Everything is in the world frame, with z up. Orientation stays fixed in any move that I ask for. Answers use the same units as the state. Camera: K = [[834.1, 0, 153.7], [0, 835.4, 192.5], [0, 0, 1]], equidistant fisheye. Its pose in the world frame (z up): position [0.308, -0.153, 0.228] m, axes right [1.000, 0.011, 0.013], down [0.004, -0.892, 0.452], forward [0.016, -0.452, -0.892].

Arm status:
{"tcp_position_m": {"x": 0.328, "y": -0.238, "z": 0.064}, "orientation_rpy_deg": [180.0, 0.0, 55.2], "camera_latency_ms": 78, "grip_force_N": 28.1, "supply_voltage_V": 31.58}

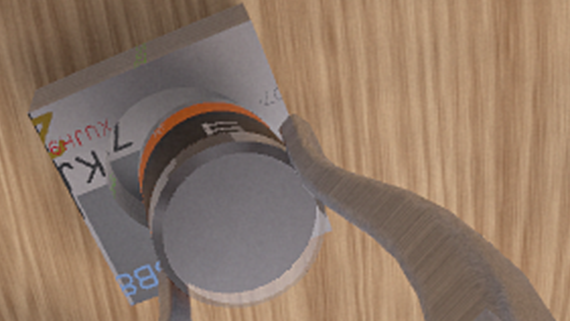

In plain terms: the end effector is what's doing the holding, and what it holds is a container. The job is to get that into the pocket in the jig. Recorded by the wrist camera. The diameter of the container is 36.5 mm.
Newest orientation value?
[180.0, 0.0, 55.2]
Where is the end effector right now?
{"x": 0.328, "y": -0.238, "z": 0.064}
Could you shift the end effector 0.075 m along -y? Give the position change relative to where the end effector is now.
{"x": 0.000, "y": -0.075, "z": 0.000}
